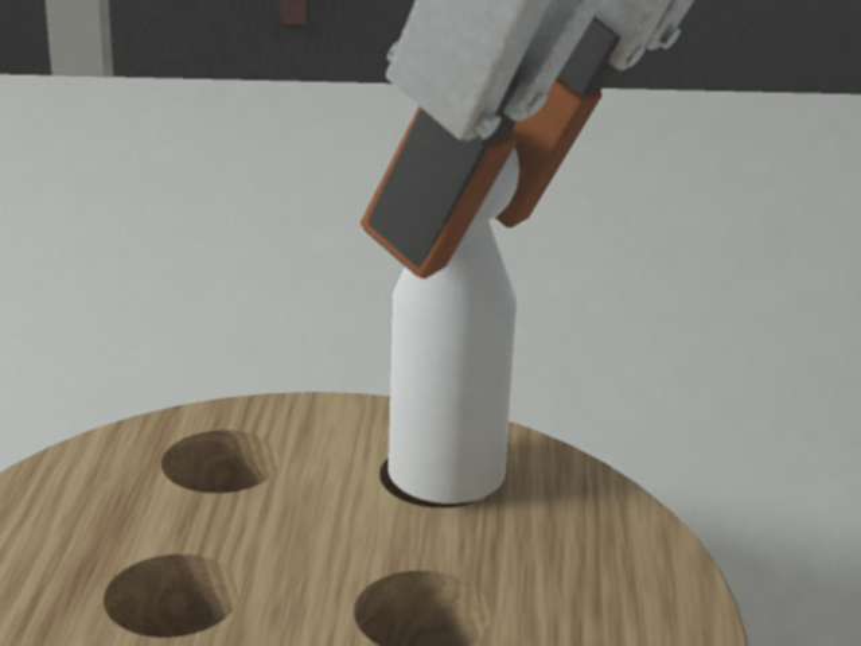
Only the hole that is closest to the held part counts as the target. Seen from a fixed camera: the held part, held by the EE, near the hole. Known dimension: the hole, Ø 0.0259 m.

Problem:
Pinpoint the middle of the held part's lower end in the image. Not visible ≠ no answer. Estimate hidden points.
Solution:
(446, 471)

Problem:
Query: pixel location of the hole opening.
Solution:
(438, 474)

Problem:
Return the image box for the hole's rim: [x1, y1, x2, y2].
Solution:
[379, 443, 497, 508]

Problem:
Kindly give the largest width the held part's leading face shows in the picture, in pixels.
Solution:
112 px

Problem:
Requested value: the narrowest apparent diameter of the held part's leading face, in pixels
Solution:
61 px

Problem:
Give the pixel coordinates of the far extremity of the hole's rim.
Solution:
(440, 443)

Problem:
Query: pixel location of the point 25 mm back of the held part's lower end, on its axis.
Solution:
(451, 370)

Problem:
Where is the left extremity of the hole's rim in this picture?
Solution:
(379, 472)

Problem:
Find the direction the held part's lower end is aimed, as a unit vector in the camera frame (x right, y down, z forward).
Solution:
[-0.03, 0.89, 0.46]

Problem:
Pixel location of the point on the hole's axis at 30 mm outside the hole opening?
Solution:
(443, 353)

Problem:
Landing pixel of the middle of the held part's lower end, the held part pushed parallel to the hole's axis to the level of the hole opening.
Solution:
(446, 477)

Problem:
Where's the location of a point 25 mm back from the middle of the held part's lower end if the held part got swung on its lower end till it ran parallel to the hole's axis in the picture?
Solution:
(451, 370)
